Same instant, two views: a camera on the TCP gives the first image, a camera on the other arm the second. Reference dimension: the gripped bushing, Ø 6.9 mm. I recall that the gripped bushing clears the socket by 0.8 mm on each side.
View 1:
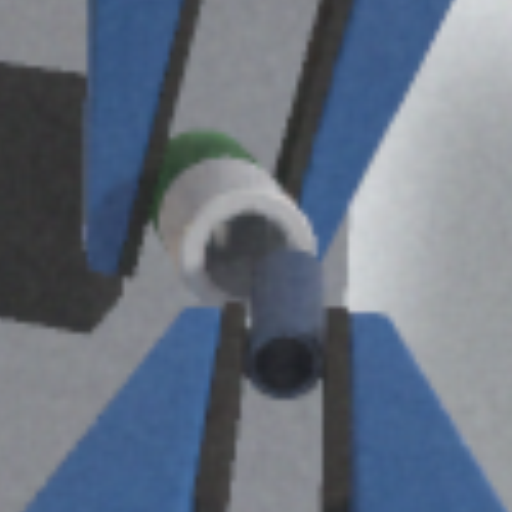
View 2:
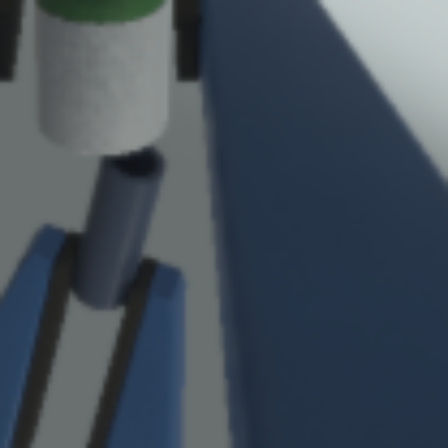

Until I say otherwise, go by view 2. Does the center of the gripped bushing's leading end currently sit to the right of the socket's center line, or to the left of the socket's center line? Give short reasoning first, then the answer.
Tip at (133, 160), socket at (102, 122)
Gap along the axis ≈ 4.8 mm
Pushed straight in, it lands at (133, 120)
Its miss has a component of 31.8 px to the right
Scale that way ≈ 9.69 px/mm
Offset = 31.8 / 9.69 = 3.3 mm
=> Right

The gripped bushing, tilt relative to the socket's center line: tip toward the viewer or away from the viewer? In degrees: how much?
9° toward
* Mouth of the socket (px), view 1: (248, 257)
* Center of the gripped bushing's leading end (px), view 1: (289, 281)
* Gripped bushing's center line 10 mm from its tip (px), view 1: (286, 322)
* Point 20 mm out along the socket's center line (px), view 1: (290, 317)
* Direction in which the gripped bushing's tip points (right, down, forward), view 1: [0.02, -0.43, 0.90]
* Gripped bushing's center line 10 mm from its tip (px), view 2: (115, 229)
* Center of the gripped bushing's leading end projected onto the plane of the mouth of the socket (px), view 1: (279, 268)

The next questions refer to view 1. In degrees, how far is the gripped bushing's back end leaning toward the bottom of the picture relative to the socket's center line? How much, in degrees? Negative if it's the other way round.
5

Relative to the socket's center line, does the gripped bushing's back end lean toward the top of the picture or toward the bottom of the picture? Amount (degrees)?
5° down

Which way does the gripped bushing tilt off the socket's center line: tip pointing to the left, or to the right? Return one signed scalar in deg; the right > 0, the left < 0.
13
